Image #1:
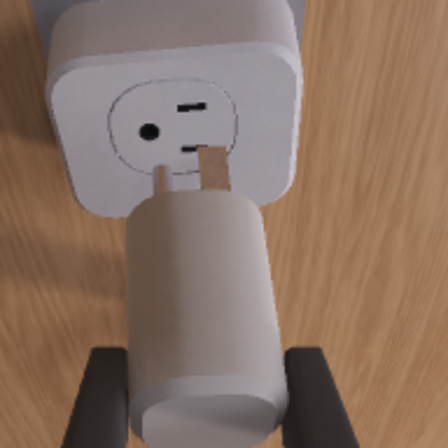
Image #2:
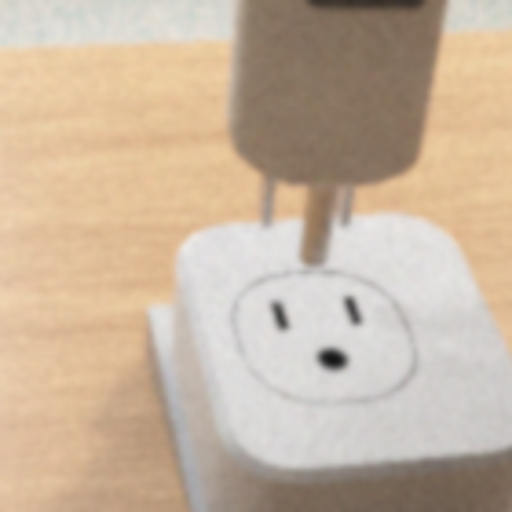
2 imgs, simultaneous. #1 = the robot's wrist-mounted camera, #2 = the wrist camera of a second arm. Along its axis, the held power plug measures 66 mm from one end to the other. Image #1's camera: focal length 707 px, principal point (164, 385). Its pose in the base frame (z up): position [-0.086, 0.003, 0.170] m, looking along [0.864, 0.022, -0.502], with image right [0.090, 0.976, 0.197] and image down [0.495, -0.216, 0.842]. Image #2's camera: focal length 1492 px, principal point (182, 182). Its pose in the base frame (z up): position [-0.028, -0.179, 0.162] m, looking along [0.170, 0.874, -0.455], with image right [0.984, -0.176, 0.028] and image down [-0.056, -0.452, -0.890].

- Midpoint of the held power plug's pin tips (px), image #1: (187, 169)
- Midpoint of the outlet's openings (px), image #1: (172, 130)
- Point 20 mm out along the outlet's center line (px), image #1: (174, 188)
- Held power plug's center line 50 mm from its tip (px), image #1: (202, 351)
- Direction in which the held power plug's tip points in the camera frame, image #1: [-0.04, -0.86, 0.50]
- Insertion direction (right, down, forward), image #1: [-0.01, -0.87, 0.50]
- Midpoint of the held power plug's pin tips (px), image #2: (307, 237)
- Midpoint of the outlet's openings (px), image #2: (323, 334)
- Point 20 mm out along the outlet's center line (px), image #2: (338, 241)
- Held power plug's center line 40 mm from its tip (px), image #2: (336, 18)
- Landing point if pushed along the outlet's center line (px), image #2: (295, 321)
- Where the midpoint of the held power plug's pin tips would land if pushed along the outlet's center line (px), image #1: (185, 115)
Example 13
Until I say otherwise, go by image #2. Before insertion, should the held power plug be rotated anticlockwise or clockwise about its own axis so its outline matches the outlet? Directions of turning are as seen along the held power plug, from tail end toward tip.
Anticlockwise
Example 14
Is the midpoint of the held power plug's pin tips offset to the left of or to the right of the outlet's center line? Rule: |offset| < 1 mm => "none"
Left
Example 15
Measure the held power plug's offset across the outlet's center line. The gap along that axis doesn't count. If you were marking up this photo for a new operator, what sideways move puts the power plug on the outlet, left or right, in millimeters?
Right, 5 mm
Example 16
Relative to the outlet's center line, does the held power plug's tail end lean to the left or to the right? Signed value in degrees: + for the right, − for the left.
-1
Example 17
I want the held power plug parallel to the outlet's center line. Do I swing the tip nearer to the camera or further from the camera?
Further
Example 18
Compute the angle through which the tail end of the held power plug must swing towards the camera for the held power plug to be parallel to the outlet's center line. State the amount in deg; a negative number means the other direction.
2
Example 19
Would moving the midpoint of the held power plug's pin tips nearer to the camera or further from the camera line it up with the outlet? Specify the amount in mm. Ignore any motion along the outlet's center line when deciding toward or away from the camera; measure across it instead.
Nearer, 2 mm
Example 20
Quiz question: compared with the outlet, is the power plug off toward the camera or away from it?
Away from it
